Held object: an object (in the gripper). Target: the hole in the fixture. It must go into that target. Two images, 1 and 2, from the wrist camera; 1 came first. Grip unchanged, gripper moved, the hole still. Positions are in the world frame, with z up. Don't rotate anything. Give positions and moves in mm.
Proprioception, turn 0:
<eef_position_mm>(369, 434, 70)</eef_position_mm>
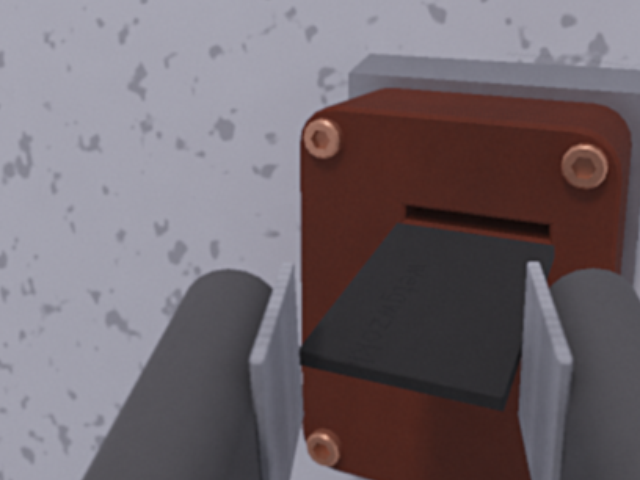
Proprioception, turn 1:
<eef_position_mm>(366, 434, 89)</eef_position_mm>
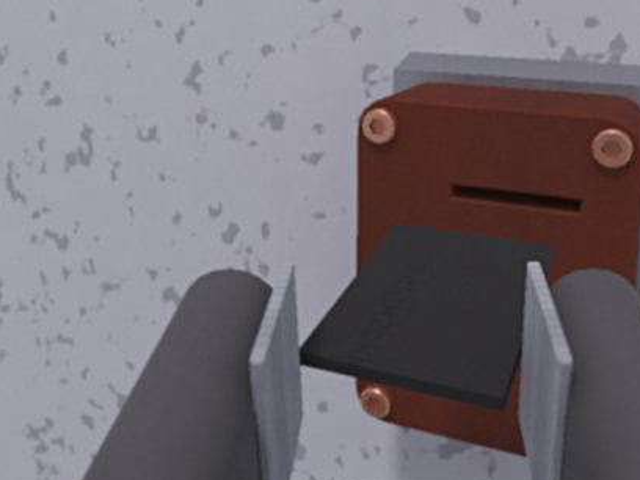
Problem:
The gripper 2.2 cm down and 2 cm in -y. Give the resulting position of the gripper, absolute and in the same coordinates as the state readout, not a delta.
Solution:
(366, 414, 67)
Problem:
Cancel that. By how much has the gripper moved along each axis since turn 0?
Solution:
(-3, 0, 19)
